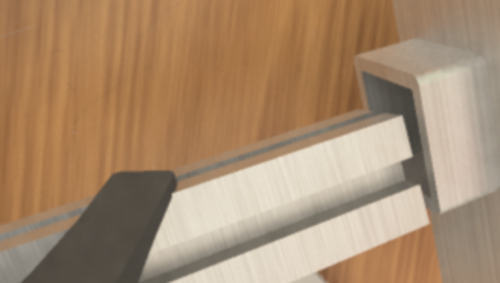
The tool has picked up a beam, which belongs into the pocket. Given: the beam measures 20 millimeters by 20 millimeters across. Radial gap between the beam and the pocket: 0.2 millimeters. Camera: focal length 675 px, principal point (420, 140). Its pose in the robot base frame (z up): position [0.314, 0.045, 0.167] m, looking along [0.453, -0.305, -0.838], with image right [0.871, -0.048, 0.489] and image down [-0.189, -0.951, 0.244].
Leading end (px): (391, 163)
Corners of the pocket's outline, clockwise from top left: (361, 70), (412, 89), (431, 198), (380, 166)
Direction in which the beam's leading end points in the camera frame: [0.86, -0.31, 0.41]
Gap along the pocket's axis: 2 mm
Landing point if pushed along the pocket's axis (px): (400, 160)
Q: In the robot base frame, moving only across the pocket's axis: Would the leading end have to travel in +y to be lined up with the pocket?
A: Yes
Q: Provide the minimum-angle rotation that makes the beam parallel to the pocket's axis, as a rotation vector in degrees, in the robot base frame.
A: [0, 0, 0]
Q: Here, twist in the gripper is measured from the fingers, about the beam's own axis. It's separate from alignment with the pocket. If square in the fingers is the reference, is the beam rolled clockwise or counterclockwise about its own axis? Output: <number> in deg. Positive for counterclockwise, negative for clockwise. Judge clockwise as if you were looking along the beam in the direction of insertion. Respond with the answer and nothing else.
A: +25.4
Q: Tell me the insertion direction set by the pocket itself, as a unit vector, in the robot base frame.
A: [0.99, 0.13, 0.00]
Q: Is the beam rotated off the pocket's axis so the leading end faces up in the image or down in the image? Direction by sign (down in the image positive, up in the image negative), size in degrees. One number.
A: 0.0
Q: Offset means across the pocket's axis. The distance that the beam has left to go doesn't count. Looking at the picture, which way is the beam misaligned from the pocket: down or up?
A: Down
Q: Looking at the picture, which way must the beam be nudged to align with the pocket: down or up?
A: Up
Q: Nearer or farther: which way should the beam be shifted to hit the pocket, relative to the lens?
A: Nearer
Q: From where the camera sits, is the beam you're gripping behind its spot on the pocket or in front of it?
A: Behind
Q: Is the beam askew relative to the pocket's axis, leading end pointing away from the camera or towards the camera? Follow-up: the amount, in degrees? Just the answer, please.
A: 0.0°
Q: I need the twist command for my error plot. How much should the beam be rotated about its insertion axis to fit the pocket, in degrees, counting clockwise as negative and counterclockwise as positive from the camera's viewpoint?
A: -9.2°
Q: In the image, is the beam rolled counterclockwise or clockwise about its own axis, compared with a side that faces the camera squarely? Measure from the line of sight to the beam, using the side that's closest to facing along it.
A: Clockwise
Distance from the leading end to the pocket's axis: 6 mm
